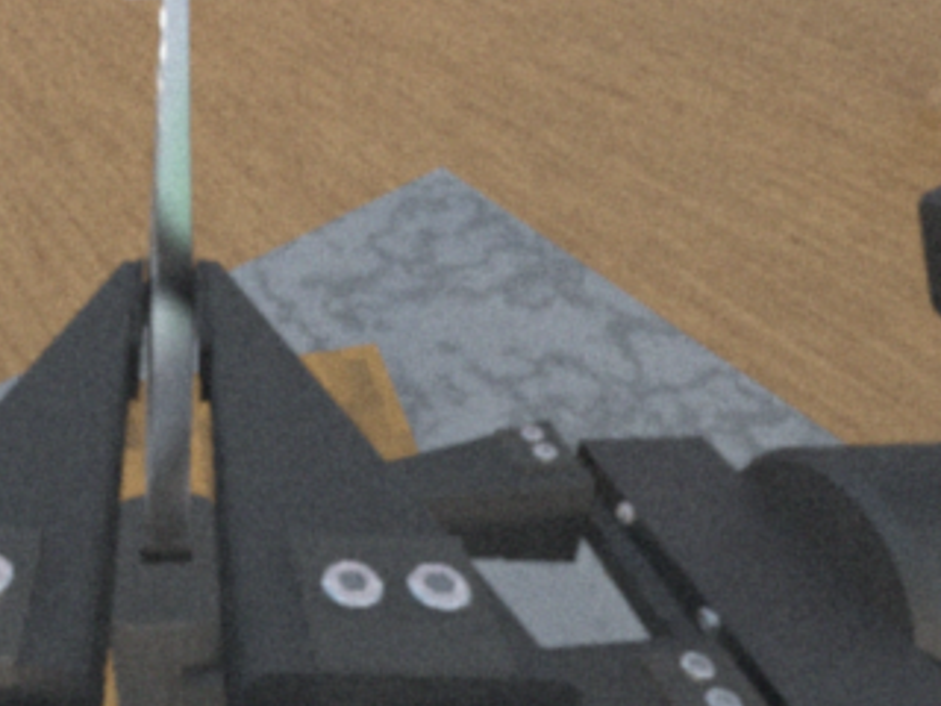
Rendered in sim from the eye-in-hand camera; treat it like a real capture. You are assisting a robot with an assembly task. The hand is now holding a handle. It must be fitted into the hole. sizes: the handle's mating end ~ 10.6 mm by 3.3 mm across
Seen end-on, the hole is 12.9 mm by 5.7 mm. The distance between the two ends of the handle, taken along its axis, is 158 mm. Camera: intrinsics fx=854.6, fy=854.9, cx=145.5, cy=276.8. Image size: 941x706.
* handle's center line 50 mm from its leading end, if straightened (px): (147, 350)
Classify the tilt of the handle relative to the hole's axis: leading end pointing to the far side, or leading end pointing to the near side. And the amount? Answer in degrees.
0°
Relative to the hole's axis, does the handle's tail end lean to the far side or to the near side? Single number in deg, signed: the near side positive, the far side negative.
0
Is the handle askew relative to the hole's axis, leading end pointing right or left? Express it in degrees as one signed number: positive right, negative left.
-5
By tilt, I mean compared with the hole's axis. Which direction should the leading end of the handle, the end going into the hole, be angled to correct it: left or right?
right
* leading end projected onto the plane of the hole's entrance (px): (167, 540)
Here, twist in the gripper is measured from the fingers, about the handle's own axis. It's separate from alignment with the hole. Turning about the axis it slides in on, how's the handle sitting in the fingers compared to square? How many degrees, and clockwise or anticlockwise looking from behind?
19 degrees anticlockwise
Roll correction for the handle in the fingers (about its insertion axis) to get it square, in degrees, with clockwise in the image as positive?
19°
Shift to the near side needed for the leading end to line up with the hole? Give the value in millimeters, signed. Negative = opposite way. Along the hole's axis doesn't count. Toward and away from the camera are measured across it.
5
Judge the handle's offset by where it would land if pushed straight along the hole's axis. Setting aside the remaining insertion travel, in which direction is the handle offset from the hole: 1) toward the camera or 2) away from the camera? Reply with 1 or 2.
2
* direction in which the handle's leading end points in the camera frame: [0.00, 0.90, 0.43]
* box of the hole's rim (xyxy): [138, 544, 194, 564]
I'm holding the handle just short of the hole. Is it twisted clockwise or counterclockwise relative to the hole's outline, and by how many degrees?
Counterclockwise, 19 degrees.
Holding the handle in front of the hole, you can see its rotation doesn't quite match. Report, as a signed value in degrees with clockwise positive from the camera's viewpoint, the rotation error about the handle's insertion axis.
-19 degrees
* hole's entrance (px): (166, 554)
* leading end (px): (167, 538)
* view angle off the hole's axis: 47°
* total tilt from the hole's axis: 5°
